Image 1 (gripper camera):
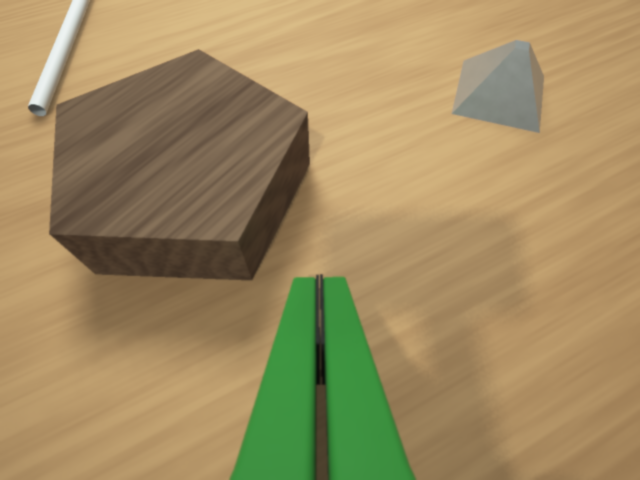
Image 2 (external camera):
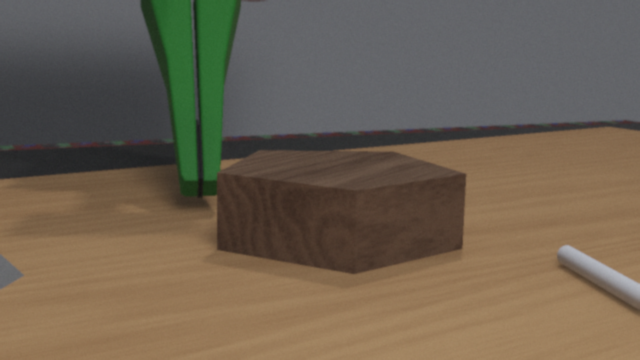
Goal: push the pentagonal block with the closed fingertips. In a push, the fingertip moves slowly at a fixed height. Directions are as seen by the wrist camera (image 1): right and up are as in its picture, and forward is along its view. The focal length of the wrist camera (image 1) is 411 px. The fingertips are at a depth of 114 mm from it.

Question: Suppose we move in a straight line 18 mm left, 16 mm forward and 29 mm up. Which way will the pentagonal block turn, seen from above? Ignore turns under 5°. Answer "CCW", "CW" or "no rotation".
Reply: CCW
